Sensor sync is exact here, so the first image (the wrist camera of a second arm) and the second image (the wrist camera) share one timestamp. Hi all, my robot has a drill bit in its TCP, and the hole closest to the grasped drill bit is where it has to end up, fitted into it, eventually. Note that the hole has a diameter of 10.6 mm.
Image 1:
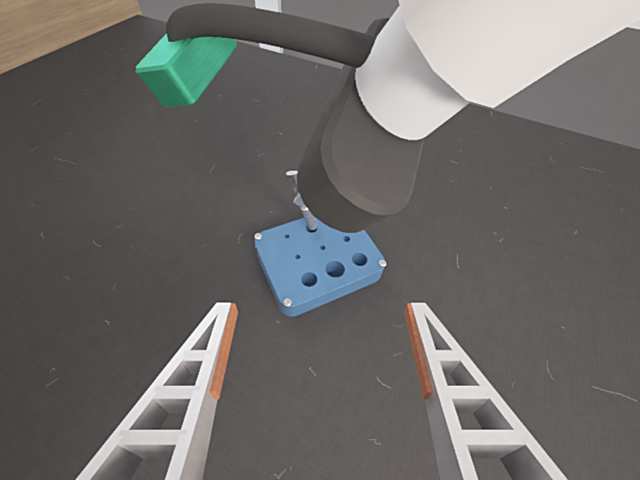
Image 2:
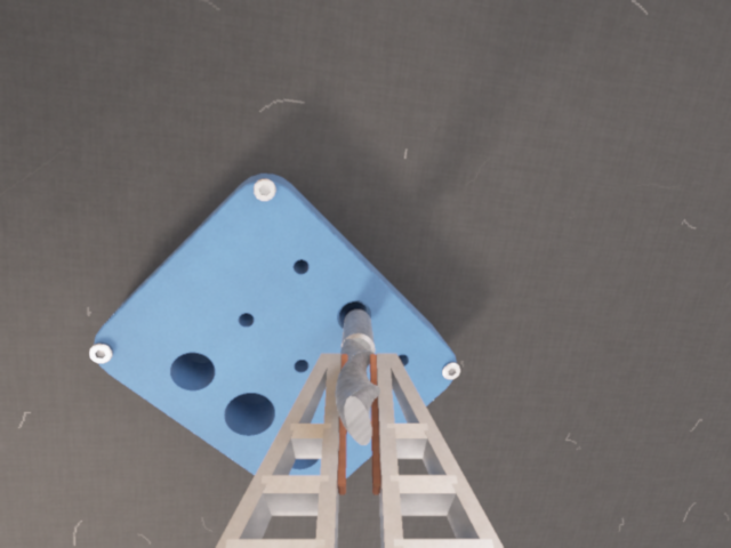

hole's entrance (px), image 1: (311, 228)
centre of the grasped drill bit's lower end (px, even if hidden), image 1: (313, 226)
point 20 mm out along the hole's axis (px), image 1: (311, 214)
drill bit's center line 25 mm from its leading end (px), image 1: (307, 212)
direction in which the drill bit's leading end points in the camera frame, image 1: [0.19, 0.50, 0.84]
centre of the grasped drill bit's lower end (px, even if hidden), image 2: (357, 322)
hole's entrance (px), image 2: (354, 316)
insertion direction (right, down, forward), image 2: [-0.16, -0.28, 0.94]
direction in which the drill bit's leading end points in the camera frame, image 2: [0.00, -0.09, 1.00]
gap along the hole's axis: 2.0 mm
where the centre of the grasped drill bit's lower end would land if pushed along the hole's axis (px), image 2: (356, 320)
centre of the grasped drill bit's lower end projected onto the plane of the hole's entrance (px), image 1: (313, 227)
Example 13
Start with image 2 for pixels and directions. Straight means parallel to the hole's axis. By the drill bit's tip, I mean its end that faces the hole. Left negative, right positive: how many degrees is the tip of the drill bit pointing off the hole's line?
5°
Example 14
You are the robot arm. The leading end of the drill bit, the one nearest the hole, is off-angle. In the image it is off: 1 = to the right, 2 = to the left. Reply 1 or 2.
1
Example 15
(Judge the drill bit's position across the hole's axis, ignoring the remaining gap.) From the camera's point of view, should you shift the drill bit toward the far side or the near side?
The near side
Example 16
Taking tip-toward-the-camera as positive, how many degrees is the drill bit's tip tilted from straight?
-14 degrees
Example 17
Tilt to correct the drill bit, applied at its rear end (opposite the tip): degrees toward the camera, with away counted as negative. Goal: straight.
-14°
